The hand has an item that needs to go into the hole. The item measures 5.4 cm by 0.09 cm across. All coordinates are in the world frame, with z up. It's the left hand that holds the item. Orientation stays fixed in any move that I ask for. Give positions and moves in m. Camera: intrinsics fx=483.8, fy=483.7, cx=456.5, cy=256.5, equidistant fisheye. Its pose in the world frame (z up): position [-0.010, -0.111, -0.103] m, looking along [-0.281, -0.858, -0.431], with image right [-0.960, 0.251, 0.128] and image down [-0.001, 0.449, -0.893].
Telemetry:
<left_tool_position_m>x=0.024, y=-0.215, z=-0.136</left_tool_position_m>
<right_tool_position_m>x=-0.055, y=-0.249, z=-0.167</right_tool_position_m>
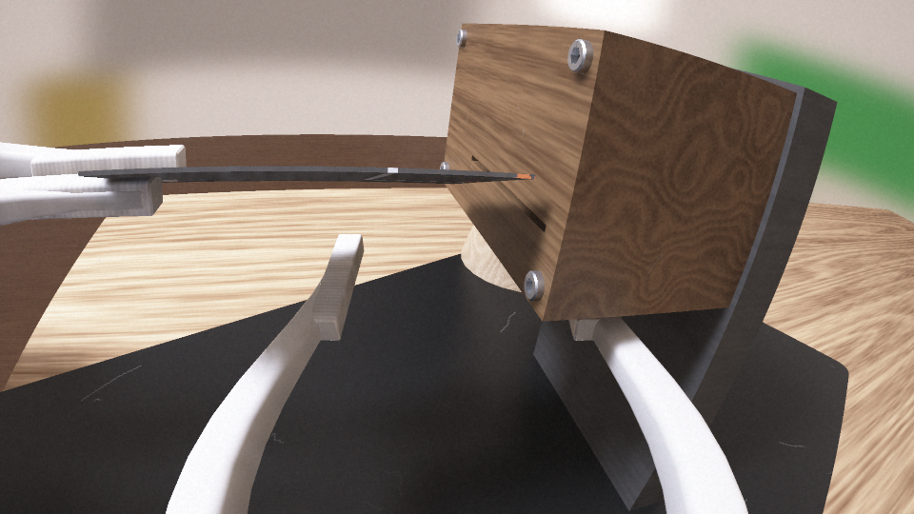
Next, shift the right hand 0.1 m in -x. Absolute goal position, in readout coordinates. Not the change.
x=-0.155, y=-0.249, z=-0.167
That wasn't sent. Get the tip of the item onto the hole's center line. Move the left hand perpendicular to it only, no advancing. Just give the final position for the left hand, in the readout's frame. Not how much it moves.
x=0.024, y=-0.218, z=-0.138
